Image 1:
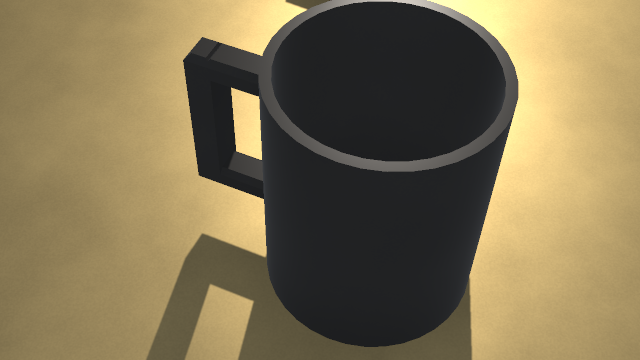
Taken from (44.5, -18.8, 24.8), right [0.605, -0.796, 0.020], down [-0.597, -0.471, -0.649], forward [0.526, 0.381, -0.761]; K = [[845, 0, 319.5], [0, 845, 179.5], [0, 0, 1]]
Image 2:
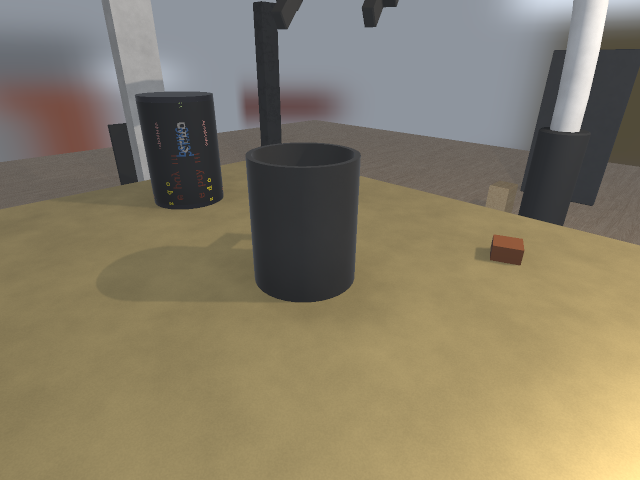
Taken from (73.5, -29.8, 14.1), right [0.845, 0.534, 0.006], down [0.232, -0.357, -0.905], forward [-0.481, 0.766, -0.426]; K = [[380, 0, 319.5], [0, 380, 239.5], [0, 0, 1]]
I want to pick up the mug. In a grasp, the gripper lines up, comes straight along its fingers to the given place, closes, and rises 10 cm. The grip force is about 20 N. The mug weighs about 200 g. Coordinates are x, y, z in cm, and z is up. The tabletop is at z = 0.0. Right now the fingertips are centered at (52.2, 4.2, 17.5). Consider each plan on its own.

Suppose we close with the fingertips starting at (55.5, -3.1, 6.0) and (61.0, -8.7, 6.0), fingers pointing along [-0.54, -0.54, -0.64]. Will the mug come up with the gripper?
No.

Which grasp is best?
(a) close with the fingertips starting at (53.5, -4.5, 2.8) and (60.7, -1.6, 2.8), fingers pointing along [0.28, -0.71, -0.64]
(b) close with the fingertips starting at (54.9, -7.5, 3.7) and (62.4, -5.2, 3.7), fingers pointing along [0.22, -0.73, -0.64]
(b)

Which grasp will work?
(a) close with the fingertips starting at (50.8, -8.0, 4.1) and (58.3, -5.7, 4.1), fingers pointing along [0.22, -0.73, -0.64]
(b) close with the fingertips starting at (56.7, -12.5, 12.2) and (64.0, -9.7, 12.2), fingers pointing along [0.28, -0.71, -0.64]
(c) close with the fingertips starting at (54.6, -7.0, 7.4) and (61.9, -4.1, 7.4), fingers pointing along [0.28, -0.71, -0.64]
(c)
